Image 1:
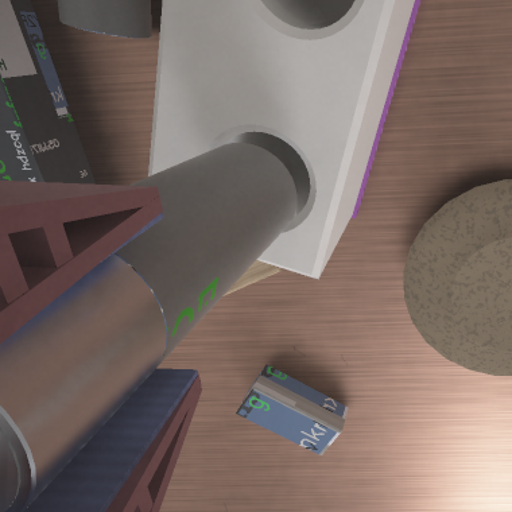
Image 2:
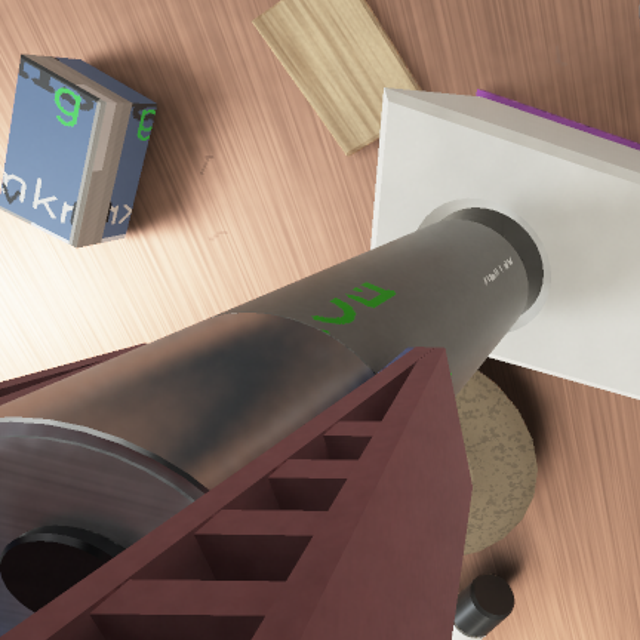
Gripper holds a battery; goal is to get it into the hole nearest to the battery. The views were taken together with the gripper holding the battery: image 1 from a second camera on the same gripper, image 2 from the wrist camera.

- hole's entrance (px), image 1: [259, 182]
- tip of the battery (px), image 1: [248, 192]
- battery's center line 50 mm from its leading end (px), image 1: [77, 313]
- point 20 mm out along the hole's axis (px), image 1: [221, 214]
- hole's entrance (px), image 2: [481, 269]
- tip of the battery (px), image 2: [467, 281]
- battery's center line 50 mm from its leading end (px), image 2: [287, 417]
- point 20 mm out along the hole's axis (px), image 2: [435, 301]
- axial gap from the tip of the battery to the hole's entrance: 7.4 mm
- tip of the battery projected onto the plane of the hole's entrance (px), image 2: [482, 270]
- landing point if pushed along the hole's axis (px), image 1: [260, 182]

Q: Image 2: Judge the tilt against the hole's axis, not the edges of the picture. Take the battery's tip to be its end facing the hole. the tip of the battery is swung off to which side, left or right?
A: left
